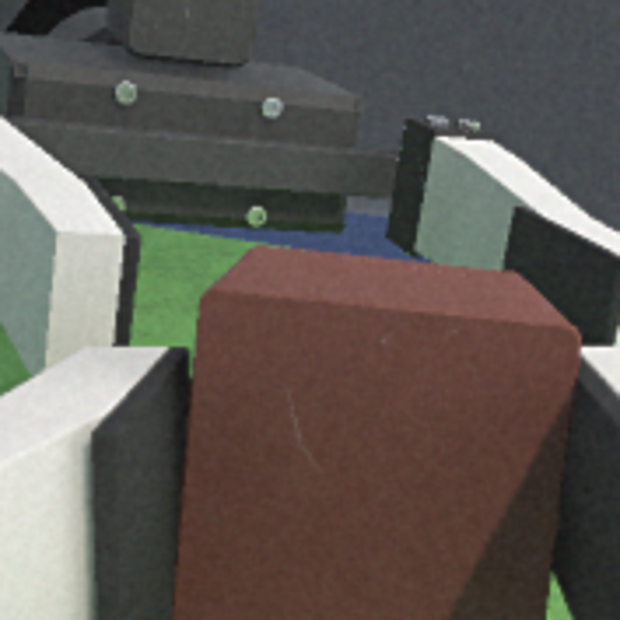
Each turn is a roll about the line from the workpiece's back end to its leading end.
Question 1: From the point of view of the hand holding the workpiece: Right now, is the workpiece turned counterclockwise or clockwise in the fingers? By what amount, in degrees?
Clockwise, 6.0°
